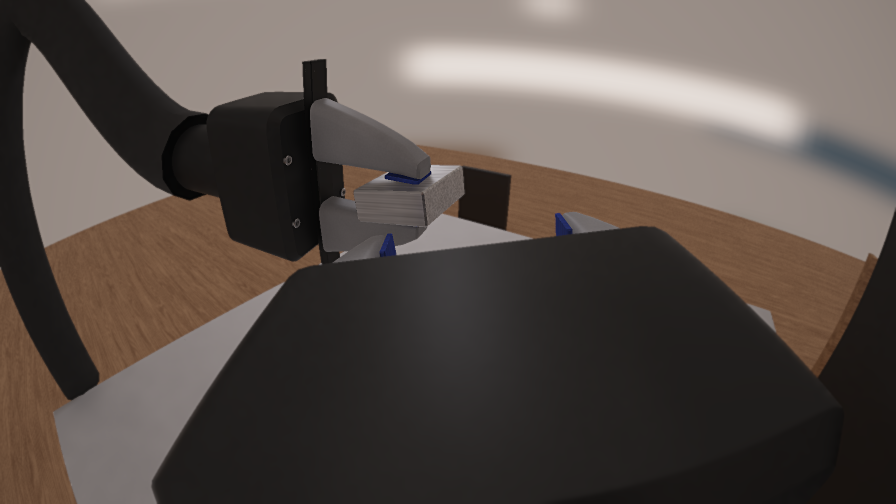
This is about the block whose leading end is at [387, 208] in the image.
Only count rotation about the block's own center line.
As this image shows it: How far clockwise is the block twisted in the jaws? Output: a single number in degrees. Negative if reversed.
-9.9
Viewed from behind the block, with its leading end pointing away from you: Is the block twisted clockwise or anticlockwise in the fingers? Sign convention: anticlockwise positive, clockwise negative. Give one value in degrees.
-9.9
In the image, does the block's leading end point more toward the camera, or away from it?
Toward
